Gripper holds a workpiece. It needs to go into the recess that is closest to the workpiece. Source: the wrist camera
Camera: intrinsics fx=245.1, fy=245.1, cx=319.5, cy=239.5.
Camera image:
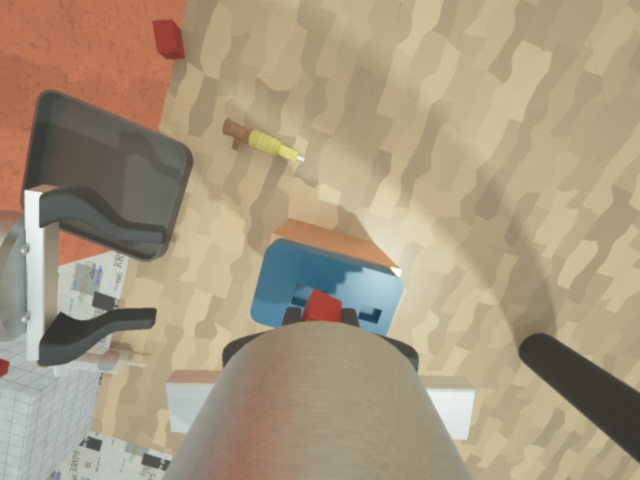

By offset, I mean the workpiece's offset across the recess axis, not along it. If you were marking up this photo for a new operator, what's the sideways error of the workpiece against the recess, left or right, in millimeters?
Right, 8 mm

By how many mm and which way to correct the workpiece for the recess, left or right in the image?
8 mm left

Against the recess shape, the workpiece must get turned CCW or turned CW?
CCW

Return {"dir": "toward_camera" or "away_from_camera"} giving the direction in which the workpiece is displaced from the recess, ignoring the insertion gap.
{"dir": "toward_camera"}

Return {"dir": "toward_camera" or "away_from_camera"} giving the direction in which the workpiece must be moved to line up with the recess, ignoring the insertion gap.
{"dir": "away_from_camera"}

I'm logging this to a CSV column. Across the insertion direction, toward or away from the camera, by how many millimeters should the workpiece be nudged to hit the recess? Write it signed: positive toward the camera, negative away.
-3

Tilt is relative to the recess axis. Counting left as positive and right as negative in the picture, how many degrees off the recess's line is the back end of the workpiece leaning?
4°

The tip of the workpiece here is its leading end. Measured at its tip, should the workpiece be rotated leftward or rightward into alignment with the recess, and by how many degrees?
Leftward, 4°

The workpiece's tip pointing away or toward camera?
toward

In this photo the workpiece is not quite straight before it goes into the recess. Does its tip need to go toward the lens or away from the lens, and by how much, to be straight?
Away from the lens, 8°

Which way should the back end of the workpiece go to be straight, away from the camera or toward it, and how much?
Toward the camera, 8 degrees.

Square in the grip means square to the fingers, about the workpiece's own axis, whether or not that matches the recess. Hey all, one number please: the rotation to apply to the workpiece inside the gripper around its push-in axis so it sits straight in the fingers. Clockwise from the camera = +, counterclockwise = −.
-24°

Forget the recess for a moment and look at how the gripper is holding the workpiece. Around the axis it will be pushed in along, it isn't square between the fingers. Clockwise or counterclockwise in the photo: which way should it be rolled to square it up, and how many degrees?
counterclockwise, 24 degrees
